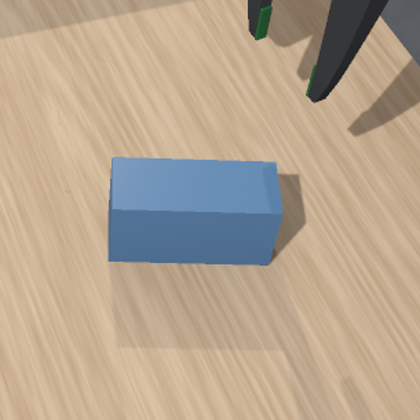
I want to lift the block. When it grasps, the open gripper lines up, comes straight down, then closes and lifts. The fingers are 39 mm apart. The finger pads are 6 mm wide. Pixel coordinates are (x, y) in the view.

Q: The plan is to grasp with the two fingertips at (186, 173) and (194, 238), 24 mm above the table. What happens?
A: It's held firmly, and lifts cleanly.
